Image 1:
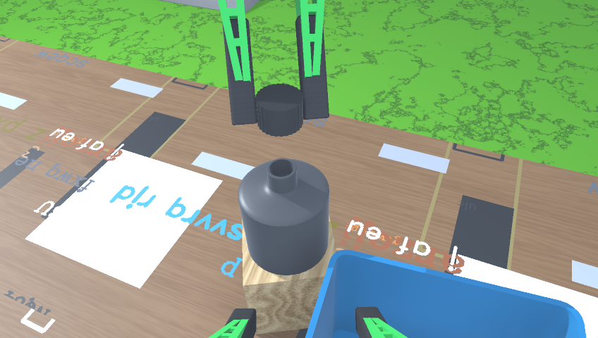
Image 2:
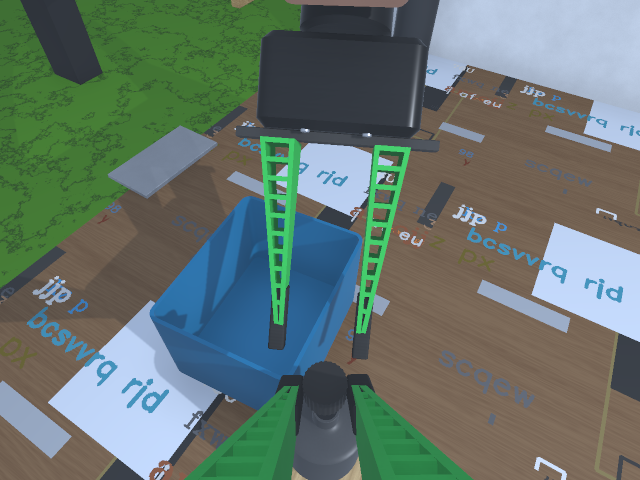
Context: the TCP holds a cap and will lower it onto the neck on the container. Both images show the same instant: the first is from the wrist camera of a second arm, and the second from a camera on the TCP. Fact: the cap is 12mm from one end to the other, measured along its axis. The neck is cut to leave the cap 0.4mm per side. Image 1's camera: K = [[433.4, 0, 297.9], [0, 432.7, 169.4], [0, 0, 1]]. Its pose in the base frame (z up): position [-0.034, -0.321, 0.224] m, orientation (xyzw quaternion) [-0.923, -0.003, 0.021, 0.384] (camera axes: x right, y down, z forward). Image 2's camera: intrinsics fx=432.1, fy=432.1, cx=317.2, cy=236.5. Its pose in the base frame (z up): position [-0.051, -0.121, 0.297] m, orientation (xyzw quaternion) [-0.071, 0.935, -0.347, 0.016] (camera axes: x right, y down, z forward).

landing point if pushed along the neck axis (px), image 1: [283, 164]
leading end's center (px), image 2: [325, 393]
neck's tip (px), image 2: [326, 408]
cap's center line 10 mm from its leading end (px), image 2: [325, 384]
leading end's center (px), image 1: [280, 122]
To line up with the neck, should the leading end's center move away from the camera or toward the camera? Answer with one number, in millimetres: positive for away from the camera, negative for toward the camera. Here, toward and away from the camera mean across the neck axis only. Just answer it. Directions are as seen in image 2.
2.0
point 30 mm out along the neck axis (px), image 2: [328, 382]
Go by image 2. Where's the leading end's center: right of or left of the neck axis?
left
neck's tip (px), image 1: [281, 168]
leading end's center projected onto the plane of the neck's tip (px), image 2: [323, 412]
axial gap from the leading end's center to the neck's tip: 23.1 mm
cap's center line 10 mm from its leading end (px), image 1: [279, 100]
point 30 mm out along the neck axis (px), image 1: [276, 111]
